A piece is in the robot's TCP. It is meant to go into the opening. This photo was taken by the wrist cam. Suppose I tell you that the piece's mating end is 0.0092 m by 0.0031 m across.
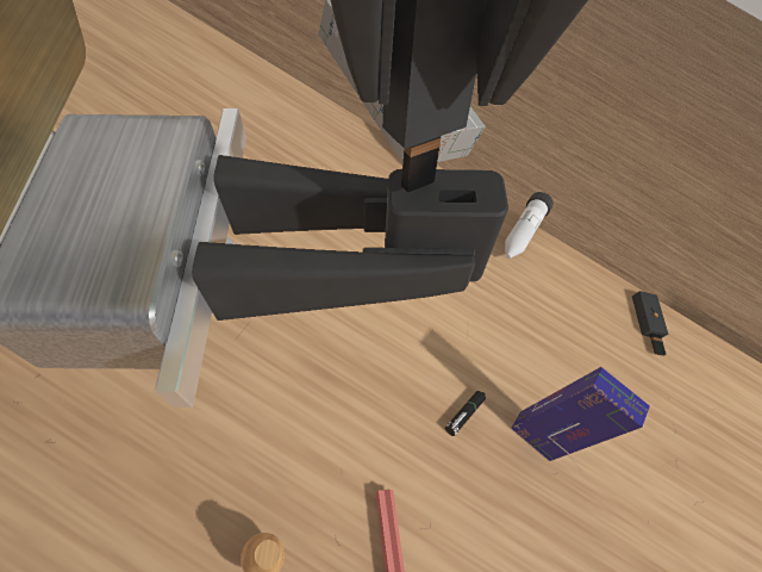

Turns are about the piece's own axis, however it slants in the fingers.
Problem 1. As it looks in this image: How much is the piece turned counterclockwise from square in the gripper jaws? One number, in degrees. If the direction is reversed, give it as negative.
31
